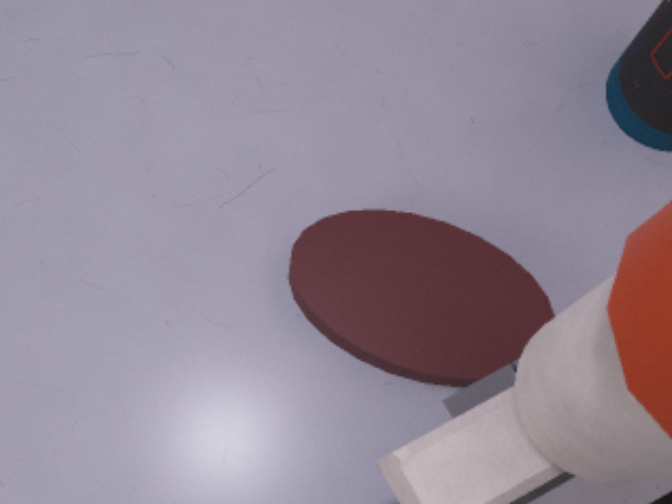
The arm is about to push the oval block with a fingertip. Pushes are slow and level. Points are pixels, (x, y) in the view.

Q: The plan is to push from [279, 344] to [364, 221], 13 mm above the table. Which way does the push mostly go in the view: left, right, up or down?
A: up

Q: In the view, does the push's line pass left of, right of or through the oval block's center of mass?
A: Left of it

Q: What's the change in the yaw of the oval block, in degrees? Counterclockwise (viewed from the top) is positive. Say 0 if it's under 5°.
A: -41
